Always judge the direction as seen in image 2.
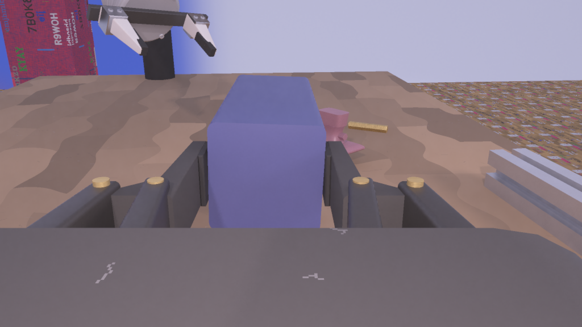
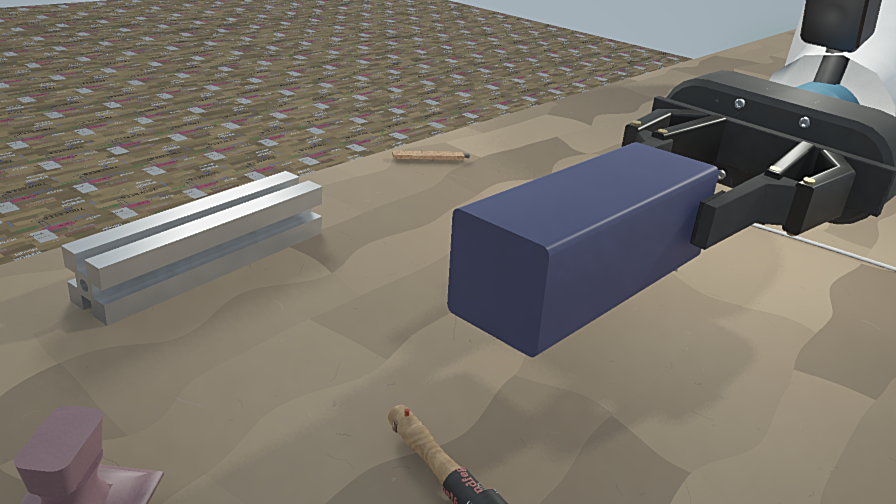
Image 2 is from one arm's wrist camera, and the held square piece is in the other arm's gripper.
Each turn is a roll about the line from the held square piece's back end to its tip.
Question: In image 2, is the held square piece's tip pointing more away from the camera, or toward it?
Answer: Toward
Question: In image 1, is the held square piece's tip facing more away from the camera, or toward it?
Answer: Away
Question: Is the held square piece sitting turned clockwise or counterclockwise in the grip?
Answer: Counterclockwise
